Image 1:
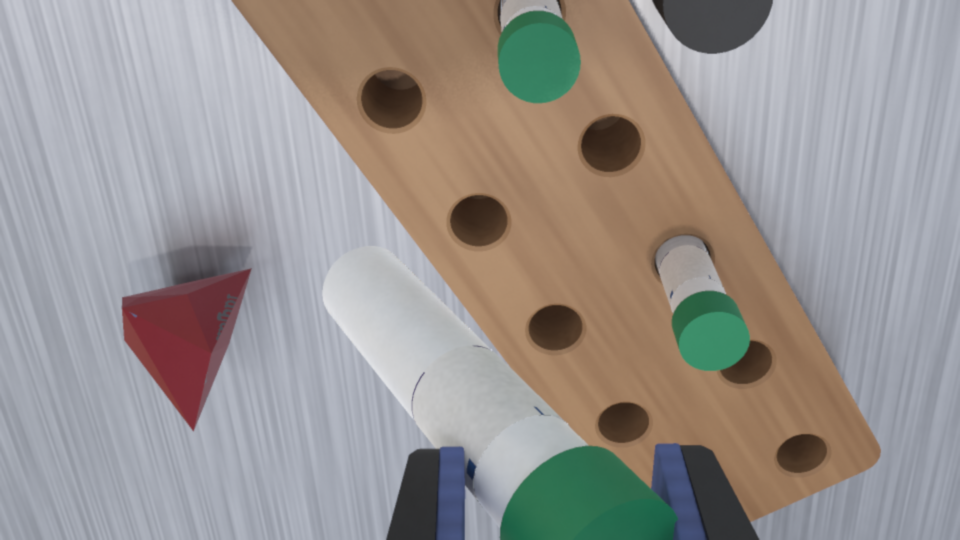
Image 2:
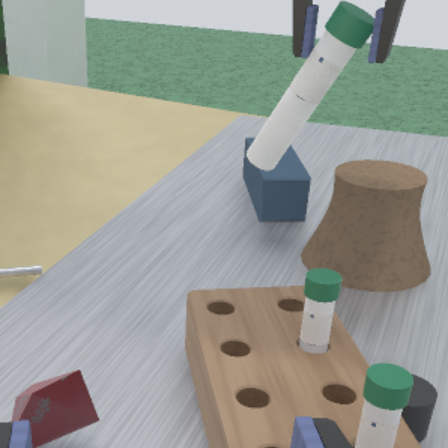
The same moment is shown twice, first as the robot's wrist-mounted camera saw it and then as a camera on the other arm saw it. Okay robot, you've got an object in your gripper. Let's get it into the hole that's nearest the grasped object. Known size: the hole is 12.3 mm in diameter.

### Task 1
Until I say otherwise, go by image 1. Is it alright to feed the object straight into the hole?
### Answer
No. Swing the object's rear end 27° left and 8° farther from the camera, pivoting on its tip. Move the object 1.0 mm left and 3.5 mm farther from the camera. Then push it straight in.
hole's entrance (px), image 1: [391, 101]
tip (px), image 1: [361, 283]
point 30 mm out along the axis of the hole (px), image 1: [379, 159]
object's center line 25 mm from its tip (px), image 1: [448, 379]
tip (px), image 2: [259, 161]
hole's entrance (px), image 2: [235, 347]
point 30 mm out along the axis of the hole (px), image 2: [241, 282]
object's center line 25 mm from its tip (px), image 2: [299, 101]
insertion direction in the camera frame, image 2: [0.02, 0.86, 0.50]
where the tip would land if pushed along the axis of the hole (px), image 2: [242, 344]
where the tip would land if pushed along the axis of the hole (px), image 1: [400, 85]
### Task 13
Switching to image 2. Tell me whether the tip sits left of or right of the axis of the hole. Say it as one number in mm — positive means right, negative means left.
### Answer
2.7
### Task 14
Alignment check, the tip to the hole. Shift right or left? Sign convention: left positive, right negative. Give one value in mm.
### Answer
2.7
